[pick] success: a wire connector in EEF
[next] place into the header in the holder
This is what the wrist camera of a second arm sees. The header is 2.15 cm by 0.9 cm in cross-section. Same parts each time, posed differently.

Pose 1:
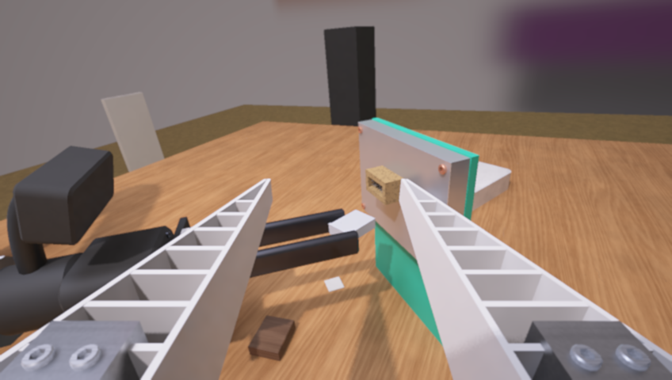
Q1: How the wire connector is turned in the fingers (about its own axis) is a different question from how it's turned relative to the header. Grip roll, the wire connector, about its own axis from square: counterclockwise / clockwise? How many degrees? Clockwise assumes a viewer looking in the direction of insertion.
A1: 0 deg

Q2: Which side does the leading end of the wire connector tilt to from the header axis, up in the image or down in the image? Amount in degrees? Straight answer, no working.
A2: 11 deg up

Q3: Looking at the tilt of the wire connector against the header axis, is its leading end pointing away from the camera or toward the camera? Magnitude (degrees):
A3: 17 deg away

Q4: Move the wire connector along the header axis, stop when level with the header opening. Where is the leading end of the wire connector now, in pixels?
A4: [370, 216]

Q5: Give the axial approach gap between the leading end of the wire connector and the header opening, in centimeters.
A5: 0.45

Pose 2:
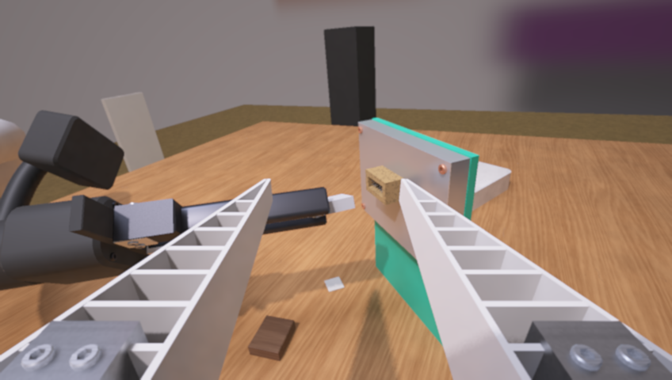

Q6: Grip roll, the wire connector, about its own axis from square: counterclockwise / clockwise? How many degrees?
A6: 26 deg clockwise

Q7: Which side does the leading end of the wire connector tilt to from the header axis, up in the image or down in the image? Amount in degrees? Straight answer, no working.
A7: 1 deg down

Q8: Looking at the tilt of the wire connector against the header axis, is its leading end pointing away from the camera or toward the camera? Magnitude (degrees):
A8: 1 deg away

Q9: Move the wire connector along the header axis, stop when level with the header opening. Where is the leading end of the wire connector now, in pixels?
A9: [374, 193]

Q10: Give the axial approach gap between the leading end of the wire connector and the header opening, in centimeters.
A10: 2.19

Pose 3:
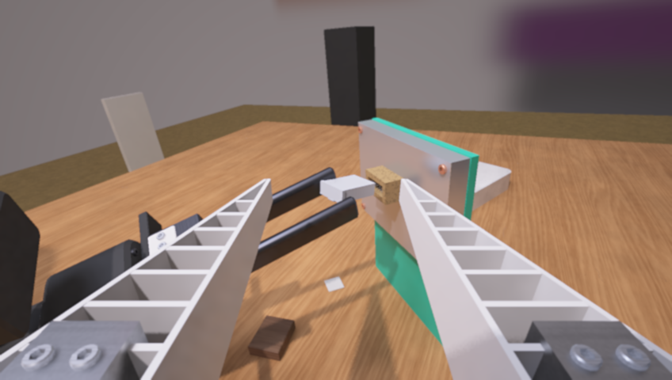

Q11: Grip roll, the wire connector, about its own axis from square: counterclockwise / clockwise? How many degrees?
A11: 22 deg counterclockwise

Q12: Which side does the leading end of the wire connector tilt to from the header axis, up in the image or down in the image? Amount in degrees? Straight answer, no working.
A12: 0 deg

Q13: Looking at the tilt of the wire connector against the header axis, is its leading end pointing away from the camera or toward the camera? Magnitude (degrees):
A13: 19 deg away

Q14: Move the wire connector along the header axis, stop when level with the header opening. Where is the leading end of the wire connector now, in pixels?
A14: [380, 180]

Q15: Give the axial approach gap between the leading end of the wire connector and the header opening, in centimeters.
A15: 1.29

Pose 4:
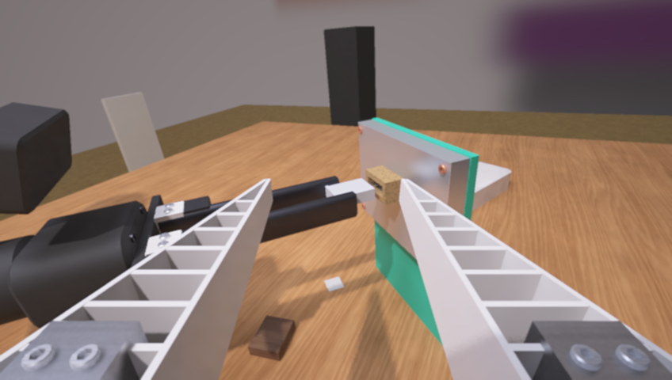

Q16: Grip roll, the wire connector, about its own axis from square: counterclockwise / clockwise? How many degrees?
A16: 0 deg

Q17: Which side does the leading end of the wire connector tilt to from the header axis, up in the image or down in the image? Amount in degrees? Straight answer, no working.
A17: 0 deg

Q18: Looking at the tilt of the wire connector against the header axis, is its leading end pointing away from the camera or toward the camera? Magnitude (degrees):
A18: 0 deg

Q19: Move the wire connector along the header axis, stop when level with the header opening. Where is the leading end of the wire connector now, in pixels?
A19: [375, 186]

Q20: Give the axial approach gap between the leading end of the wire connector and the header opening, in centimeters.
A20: 0.55
